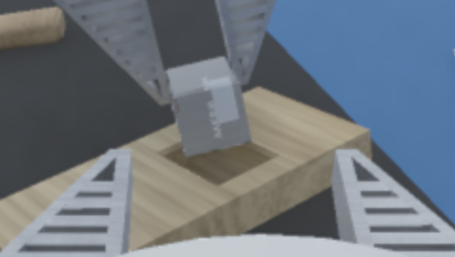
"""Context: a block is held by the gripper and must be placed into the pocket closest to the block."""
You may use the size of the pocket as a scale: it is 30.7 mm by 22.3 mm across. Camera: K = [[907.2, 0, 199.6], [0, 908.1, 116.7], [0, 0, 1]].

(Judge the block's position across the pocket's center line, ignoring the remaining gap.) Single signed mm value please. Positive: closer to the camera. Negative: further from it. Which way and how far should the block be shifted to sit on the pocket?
4.2
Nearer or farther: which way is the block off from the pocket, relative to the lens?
Farther
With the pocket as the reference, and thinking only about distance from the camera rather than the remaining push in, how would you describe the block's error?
Further from the camera than the target
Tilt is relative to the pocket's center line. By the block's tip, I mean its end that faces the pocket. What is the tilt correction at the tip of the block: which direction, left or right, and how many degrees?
Left, 4°
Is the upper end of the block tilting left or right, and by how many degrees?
Left, 4 degrees
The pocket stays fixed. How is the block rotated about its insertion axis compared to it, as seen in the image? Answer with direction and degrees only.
clockwise 29 degrees
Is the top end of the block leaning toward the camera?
No
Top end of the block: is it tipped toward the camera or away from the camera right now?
away
